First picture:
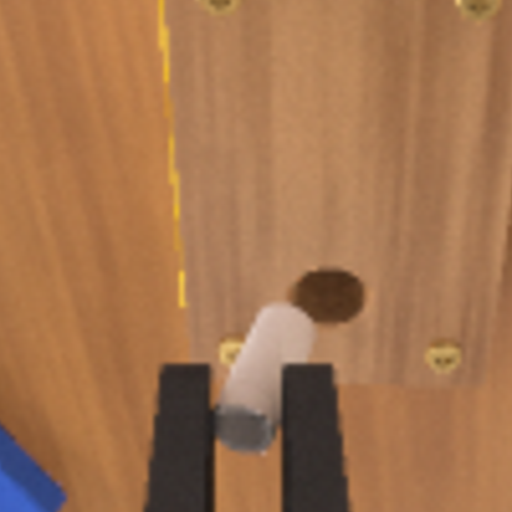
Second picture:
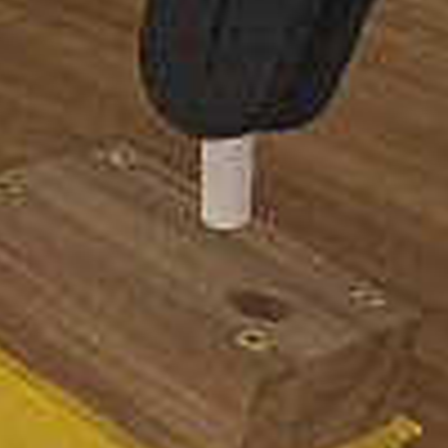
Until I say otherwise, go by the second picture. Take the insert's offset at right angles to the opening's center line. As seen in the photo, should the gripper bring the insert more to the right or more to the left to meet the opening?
It should bring it more to the right.
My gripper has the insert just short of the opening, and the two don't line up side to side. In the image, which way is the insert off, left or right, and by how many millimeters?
Left, 7.1 mm
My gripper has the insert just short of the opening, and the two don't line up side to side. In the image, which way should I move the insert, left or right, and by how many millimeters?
Right, 7.1 mm
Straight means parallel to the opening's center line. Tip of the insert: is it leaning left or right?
Right.
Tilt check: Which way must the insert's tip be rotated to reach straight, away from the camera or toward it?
The tip must be rotated 10° toward the camera.
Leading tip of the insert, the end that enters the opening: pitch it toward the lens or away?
Toward the lens
